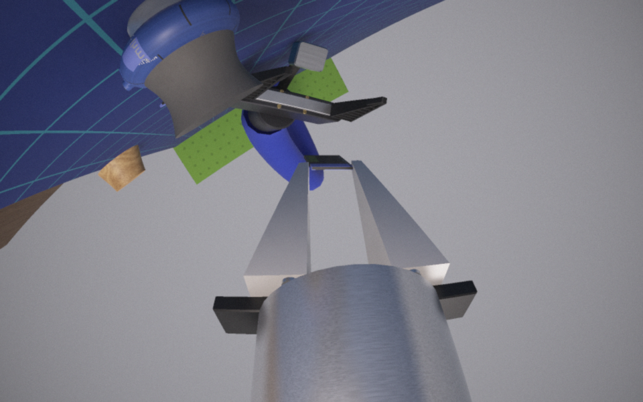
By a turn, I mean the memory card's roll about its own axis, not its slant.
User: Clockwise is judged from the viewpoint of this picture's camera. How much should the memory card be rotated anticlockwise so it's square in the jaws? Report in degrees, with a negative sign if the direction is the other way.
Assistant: 5

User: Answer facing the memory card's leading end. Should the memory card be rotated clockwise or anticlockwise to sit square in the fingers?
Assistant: Clockwise

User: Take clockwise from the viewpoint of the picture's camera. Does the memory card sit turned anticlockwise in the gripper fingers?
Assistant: No
